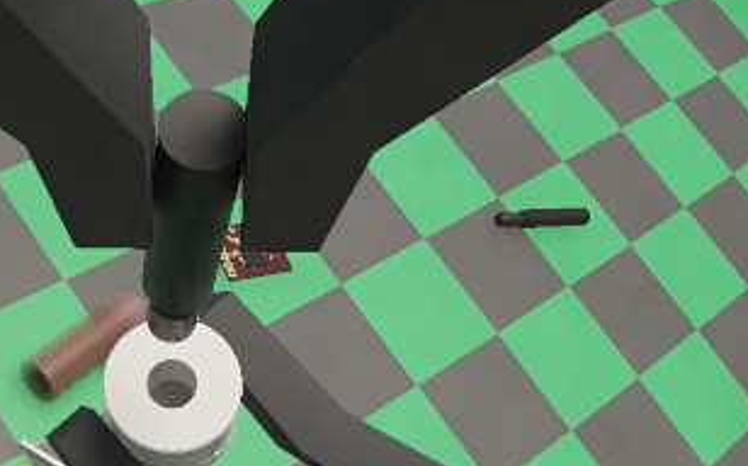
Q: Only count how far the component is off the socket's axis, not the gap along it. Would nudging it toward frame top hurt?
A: Yes
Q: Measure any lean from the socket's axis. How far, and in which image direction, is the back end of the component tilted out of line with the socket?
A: 4° to the right
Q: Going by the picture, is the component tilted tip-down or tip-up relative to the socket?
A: tip-down
